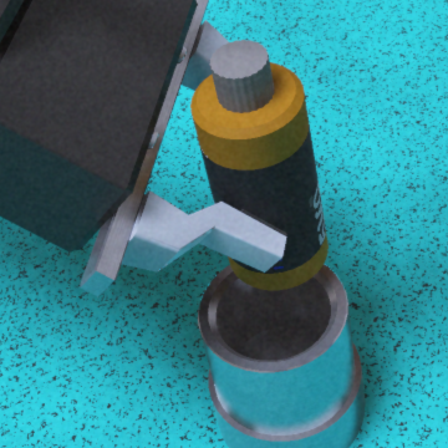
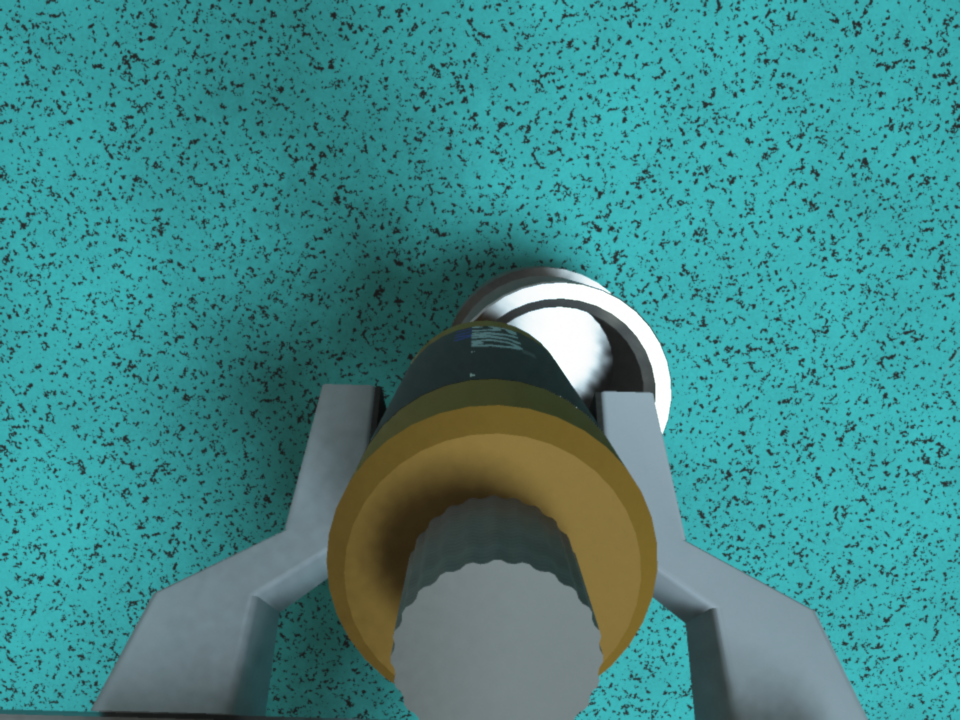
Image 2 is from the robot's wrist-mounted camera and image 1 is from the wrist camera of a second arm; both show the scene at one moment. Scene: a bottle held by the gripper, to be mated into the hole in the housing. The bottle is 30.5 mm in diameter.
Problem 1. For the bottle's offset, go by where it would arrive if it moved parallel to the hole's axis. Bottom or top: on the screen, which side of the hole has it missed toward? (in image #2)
top
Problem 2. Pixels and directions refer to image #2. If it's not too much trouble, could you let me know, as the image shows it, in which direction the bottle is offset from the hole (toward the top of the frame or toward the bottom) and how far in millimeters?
Toward the top of the frame, 0.9 mm
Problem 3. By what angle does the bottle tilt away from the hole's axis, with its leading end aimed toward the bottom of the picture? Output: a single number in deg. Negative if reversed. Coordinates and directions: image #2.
-1.3
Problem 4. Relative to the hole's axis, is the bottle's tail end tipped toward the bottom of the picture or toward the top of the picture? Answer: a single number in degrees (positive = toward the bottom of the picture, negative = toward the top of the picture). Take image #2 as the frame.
1.3
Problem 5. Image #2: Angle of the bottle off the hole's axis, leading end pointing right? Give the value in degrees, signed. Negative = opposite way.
-0.4
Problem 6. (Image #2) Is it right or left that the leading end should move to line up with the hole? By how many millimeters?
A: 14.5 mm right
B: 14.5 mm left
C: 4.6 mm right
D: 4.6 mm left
A
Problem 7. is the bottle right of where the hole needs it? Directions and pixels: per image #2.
no
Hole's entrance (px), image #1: [272, 307]
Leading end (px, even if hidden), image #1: [279, 254]
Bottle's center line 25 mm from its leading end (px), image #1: [267, 199]
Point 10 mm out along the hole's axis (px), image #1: [268, 287]
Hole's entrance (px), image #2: [557, 396]
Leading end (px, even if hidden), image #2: [484, 400]
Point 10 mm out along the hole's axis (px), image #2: [563, 408]
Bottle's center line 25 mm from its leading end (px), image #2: [486, 439]
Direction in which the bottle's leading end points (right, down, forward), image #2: [-0.01, -0.18, 0.98]
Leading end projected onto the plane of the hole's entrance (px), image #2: [483, 392]
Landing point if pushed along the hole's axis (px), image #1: [281, 269]
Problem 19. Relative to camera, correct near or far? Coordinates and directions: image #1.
Near
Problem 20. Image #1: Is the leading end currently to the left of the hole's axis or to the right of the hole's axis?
Right
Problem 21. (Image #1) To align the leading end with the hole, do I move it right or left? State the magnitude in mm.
4.8 mm left
